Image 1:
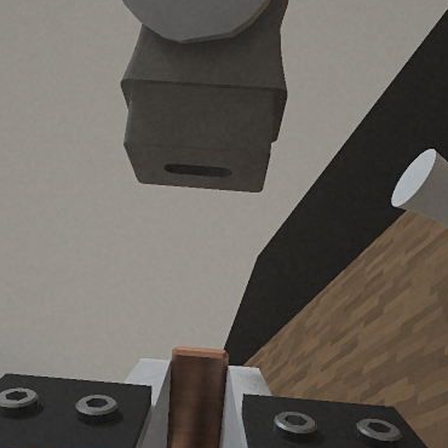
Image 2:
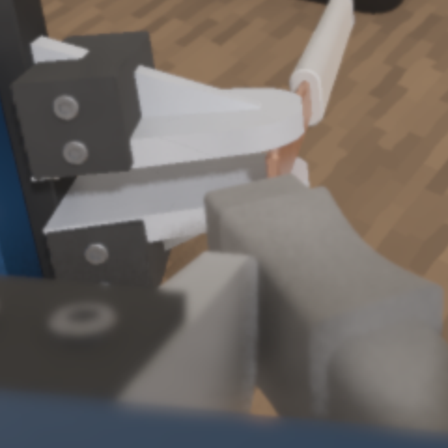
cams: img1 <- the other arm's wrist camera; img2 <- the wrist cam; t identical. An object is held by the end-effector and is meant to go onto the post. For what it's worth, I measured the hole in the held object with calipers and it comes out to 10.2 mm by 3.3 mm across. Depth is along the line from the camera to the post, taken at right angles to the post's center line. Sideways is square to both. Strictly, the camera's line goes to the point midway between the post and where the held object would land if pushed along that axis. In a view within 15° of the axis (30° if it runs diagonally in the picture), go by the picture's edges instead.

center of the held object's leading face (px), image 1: (197, 170)
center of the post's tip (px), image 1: (200, 349)
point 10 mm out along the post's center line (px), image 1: (205, 293)
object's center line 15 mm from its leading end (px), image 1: (207, 82)
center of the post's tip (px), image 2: (273, 178)
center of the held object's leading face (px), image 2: (254, 246)
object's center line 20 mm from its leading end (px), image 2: (314, 320)
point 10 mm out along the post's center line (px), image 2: (262, 203)
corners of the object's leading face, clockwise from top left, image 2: (202, 191), (295, 171), (299, 294), (213, 320)
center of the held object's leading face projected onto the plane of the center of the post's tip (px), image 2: (285, 165)
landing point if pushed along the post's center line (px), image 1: (186, 341)
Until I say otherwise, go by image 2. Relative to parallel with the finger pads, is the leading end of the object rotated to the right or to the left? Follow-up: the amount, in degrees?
32° left
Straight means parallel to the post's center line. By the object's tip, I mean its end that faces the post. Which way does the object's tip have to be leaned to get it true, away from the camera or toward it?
Toward
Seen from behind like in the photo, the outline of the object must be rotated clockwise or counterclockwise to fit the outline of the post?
counterclockwise
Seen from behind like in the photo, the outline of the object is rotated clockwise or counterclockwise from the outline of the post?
clockwise
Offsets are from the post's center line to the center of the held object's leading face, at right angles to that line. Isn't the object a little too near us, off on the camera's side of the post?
Yes
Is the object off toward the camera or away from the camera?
toward the camera
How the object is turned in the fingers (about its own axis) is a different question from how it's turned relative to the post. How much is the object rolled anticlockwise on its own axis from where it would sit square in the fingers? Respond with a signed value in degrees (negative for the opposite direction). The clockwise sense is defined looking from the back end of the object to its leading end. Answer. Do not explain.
4
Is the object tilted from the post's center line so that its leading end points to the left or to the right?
left
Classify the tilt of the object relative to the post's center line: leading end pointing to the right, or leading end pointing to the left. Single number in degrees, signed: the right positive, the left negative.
-30
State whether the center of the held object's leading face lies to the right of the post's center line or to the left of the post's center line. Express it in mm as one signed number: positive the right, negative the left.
1.2
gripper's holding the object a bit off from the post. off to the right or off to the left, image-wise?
to the right
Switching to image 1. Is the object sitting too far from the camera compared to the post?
Yes
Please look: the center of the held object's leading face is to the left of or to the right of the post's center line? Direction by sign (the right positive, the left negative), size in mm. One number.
-2.5
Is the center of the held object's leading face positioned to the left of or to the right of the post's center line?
left
